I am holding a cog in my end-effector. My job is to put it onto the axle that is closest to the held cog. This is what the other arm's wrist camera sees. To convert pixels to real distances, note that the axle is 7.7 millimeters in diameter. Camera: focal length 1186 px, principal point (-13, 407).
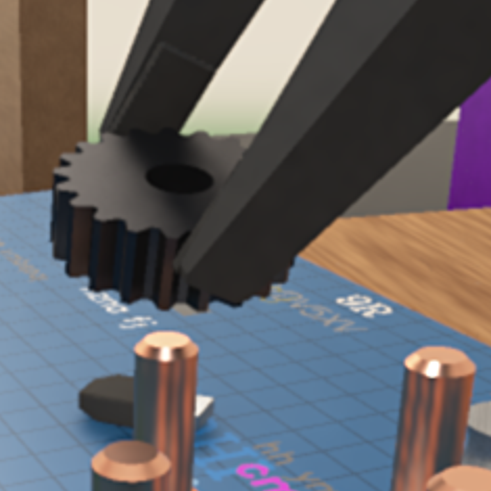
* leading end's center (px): (170, 248)
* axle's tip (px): (166, 339)
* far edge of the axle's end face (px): (166, 332)
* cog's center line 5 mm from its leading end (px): (175, 209)
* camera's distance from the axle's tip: 14.5 cm
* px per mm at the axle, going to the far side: 2.9
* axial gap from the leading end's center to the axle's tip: 11.1 mm
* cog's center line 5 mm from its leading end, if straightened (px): (171, 206)
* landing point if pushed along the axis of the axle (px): (168, 336)
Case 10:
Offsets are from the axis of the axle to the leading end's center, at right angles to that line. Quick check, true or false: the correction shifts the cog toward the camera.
True
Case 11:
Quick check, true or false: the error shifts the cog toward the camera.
False
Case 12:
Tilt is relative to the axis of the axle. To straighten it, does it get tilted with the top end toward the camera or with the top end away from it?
Top away
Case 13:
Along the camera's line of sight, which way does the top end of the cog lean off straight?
Toward the camera
